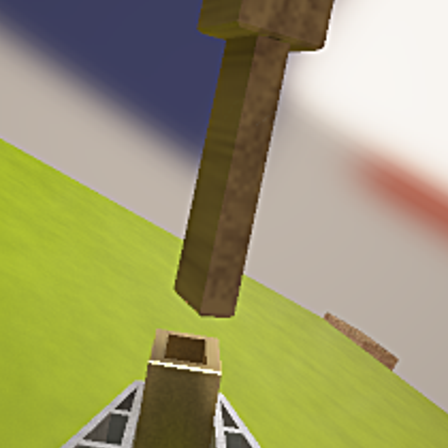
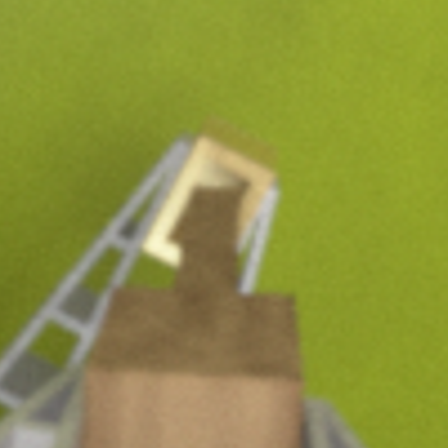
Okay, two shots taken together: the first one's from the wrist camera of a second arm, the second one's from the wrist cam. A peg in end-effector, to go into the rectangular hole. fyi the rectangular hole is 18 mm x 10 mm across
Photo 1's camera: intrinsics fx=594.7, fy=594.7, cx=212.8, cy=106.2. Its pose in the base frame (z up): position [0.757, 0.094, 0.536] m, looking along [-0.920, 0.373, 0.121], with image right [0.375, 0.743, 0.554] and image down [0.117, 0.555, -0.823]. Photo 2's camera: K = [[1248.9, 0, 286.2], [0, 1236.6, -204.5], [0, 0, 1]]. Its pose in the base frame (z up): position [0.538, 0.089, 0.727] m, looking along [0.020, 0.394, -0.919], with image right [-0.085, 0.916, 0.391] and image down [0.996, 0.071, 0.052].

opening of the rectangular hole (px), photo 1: x=186, y=348
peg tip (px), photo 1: x=201, y=306
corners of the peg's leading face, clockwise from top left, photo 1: x=177, y=294, x=202, y=296, x=227, y=318, x=200, y=316
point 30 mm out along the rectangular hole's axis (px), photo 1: x=206, y=227
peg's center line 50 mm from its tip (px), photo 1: x=242, y=109
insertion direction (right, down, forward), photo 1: [-0.16, 0.98, -0.07]
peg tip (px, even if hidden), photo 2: x=213, y=231
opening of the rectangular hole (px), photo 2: x=208, y=211
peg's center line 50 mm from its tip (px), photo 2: x=203, y=330
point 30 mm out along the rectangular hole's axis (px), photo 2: x=197, y=251
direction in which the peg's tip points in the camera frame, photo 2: [-0.03, 0.06, 1.00]
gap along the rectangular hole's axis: 11 mm
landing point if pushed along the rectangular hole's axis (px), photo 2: x=217, y=217
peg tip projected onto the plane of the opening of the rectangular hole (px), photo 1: x=194, y=350
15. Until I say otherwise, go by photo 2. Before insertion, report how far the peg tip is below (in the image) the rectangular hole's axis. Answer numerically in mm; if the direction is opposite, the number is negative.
+1
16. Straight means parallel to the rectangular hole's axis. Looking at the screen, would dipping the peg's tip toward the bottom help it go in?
Yes
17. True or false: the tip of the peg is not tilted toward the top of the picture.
False
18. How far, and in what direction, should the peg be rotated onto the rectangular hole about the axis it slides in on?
24 degrees clockwise
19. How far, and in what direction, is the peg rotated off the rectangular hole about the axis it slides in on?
24 degrees counterclockwise
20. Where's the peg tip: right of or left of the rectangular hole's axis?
right
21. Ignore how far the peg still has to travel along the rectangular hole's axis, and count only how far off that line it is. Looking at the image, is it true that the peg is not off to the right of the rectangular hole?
No
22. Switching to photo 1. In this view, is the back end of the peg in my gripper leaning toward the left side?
No
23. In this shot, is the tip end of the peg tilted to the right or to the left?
It's tilted to the left.
